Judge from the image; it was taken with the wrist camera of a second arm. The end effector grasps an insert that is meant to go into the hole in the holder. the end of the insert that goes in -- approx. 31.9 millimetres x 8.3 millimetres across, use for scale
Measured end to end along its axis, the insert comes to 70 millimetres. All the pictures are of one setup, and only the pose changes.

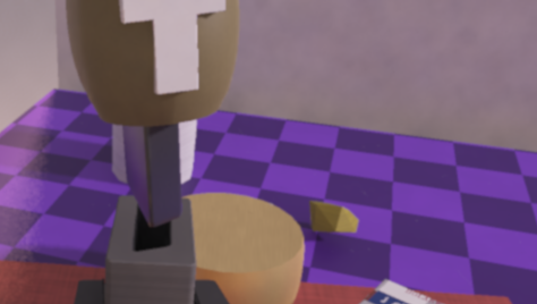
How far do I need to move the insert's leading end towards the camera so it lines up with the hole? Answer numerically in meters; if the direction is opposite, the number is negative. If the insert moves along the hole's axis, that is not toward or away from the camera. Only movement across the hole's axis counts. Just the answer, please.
-0.0075
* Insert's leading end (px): [154, 201]
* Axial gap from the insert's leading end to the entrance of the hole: 0.0092 m

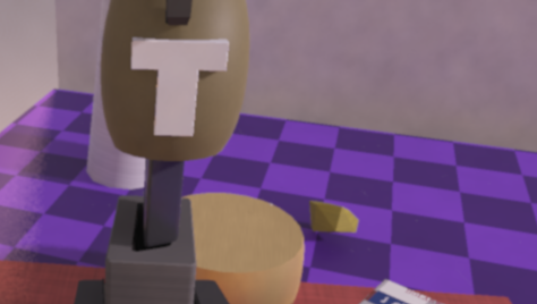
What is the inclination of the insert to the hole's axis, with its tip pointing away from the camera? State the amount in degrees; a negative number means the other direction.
2
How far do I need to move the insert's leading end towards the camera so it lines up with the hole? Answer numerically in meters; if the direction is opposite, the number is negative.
0.0015
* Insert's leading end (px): [159, 221]
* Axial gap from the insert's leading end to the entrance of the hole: 0.0007 m

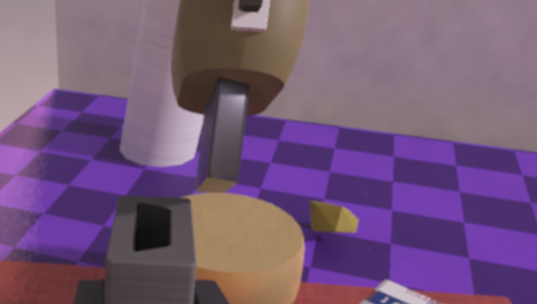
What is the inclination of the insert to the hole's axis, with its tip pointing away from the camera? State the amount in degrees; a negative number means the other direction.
-26
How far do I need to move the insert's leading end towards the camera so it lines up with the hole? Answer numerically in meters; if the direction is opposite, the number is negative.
0.0120
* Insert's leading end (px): [215, 186]
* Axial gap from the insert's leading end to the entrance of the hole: 0.0072 m

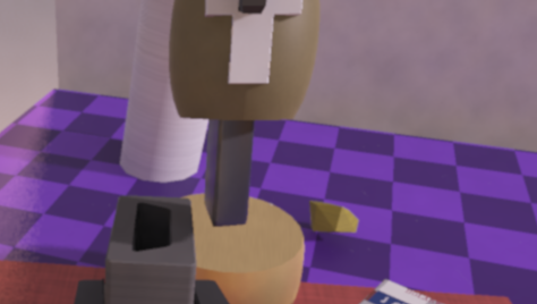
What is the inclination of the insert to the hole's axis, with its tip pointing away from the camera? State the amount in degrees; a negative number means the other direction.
-11
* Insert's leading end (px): [224, 215]
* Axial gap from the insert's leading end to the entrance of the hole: 0.0040 m

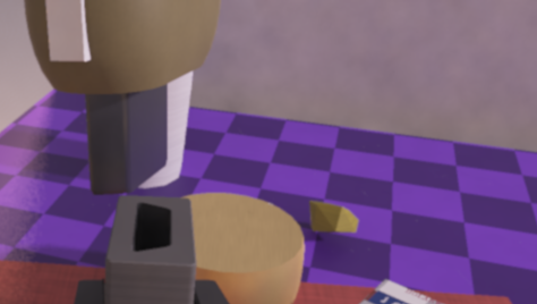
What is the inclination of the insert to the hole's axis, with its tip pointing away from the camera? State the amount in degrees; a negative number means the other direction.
0
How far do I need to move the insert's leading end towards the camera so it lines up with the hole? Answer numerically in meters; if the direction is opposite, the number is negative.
-0.0036
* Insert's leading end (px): [134, 176]
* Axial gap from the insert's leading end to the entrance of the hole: 0.0139 m

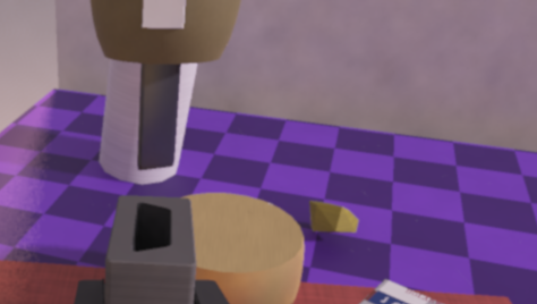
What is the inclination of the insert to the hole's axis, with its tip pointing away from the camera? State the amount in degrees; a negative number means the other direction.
0
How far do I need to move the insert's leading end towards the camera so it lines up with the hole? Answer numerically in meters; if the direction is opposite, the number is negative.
0.0000
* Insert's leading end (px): [156, 152]
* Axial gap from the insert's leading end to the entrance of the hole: 0.0192 m

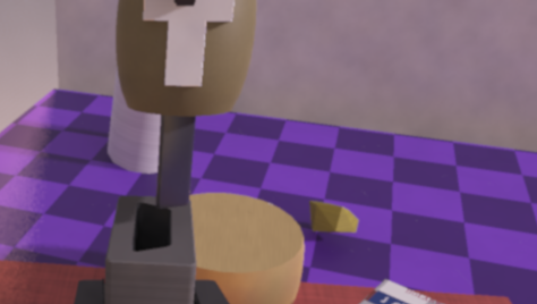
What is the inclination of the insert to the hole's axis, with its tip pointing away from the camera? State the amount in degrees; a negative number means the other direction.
-3
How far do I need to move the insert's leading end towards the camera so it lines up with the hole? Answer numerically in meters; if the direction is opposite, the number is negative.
0.0107
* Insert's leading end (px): [172, 191]
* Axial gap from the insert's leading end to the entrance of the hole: 0.0055 m

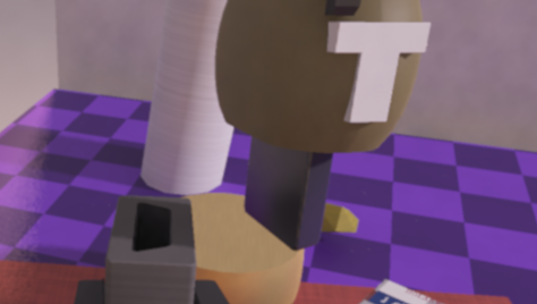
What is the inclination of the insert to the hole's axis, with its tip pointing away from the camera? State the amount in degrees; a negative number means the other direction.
-4
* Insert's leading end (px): [281, 228]
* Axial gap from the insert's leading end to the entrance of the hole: 0.0011 m
